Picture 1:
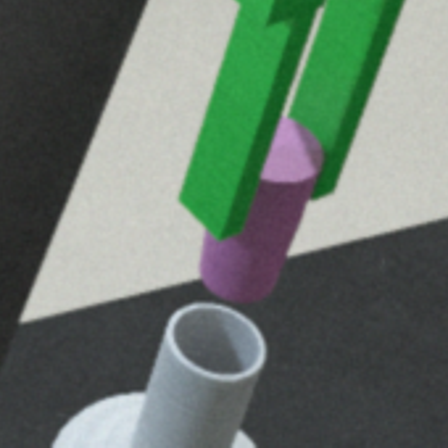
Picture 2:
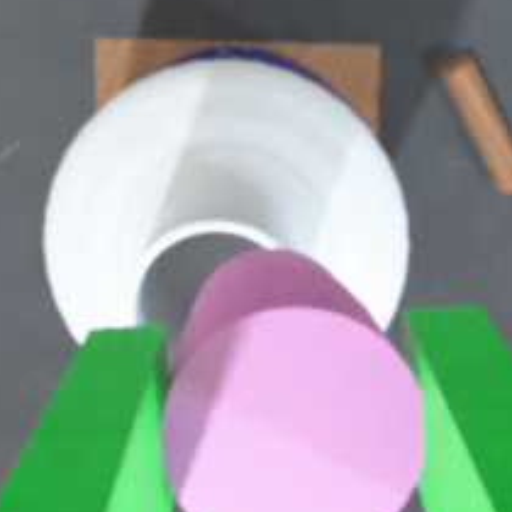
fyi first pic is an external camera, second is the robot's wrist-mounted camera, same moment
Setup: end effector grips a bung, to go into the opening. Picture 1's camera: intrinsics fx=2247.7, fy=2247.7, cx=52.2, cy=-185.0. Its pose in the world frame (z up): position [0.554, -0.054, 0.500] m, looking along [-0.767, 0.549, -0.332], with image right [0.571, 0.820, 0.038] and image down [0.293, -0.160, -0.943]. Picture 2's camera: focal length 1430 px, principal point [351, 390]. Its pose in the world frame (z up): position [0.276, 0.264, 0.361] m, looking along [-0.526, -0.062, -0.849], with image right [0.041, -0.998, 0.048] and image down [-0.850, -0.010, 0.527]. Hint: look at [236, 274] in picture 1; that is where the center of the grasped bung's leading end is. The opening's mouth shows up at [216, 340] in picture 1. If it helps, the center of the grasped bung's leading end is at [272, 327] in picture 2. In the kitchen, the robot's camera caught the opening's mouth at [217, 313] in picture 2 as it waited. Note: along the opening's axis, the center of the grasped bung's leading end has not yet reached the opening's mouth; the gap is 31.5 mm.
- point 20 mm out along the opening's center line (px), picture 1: [236, 284]
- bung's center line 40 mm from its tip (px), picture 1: [271, 152]
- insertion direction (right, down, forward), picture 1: [-0.20, 0.82, 0.54]
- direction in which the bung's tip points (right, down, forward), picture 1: [-0.16, 0.82, 0.55]
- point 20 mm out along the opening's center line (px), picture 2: [211, 346]
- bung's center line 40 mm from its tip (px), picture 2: [293, 432]
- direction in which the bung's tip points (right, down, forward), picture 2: [-0.10, -0.28, 0.96]
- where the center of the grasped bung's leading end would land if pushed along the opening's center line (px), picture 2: [271, 277]
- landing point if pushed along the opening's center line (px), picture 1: [205, 363]

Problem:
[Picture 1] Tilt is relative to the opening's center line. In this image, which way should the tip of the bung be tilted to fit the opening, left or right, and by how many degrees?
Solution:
Left, 2 degrees

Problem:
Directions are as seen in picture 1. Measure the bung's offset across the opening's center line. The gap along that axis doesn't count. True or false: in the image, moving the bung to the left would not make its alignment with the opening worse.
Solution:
False

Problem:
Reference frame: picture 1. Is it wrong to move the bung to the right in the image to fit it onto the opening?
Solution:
No

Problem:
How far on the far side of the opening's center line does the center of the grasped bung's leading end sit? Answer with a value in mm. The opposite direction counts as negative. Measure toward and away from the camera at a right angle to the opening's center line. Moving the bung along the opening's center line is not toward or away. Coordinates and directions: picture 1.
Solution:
-9
